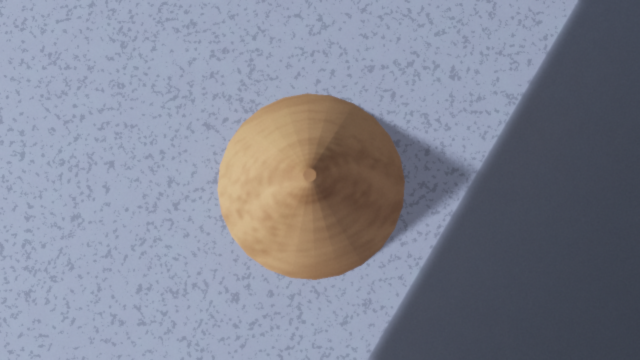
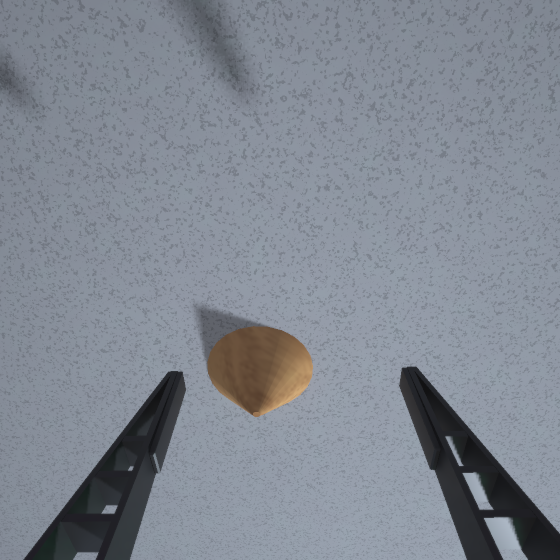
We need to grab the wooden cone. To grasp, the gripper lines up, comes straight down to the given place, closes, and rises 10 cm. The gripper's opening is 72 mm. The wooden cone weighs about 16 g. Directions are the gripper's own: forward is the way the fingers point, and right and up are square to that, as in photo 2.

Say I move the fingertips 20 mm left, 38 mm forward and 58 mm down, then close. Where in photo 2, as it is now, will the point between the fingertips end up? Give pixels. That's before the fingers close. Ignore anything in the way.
(253, 415)

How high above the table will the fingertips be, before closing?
23 mm

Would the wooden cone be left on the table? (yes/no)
yes

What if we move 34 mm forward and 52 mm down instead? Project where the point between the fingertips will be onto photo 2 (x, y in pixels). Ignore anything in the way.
(292, 411)

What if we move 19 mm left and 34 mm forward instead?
(243, 321)
